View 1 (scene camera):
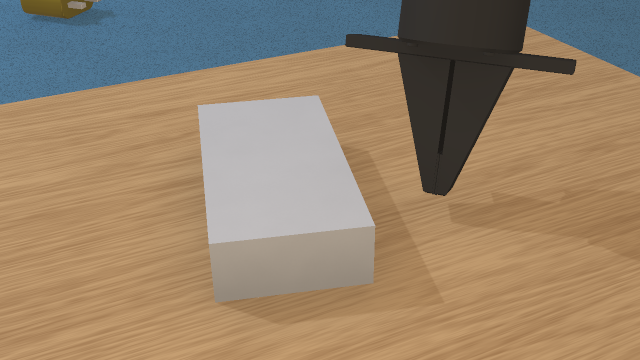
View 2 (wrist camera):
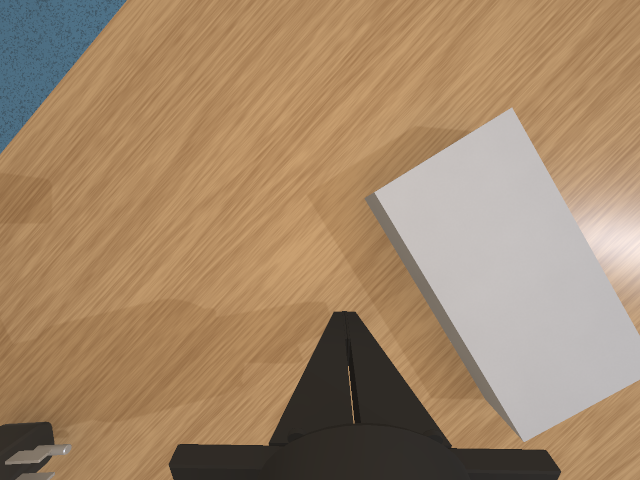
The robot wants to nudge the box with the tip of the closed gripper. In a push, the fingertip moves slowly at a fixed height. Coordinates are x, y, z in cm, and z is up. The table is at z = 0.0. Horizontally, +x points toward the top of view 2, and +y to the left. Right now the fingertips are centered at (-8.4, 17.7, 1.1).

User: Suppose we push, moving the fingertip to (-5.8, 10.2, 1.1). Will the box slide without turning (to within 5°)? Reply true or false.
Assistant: true

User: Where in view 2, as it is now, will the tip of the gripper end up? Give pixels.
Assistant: (488, 275)

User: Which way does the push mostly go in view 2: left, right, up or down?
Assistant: right

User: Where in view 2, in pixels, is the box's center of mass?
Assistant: (496, 275)
